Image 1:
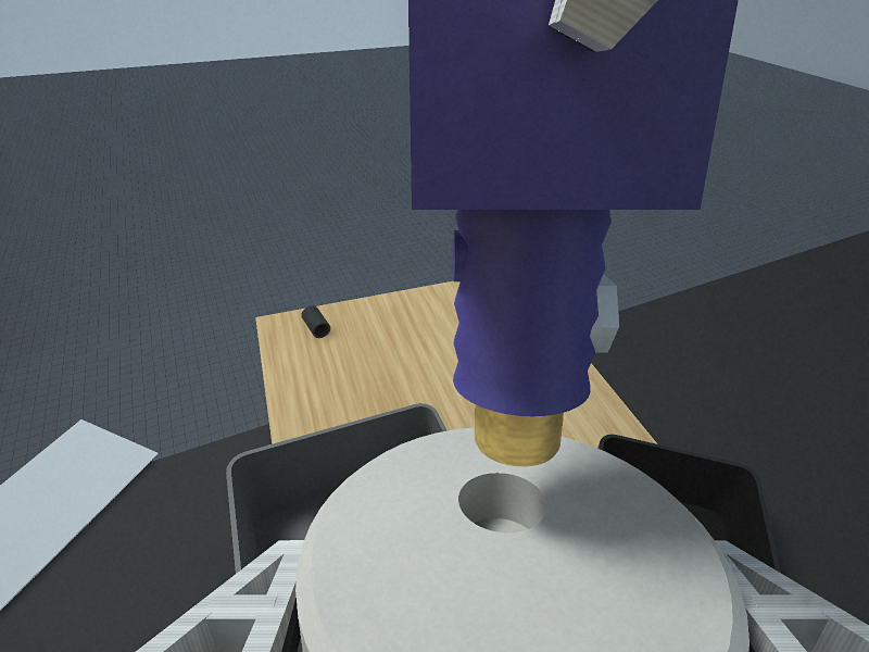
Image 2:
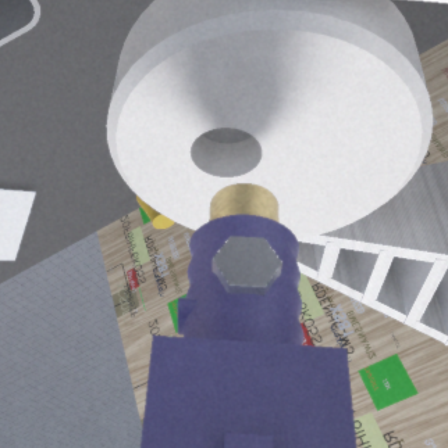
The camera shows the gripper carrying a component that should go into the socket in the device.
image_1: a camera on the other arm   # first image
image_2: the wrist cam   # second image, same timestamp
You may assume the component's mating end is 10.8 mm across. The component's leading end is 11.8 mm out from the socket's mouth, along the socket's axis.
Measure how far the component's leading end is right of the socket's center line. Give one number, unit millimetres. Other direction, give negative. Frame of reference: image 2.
3.1
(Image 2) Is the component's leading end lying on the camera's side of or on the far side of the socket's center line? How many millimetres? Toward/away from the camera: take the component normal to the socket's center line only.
0.8 mm to the camera's side
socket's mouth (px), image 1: [502, 500]
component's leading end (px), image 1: [516, 441]
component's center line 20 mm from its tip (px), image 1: [526, 290]
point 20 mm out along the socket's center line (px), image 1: [509, 372]
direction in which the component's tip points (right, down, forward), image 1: [0.00, 0.93, 0.36]
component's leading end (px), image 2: [244, 204]
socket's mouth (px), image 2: [226, 153]
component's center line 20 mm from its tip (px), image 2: [242, 314]
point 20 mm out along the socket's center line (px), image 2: [222, 248]
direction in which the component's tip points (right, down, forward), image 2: [0.10, -0.77, 0.64]
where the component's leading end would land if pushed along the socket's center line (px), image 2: [244, 150]
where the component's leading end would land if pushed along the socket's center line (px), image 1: [511, 516]
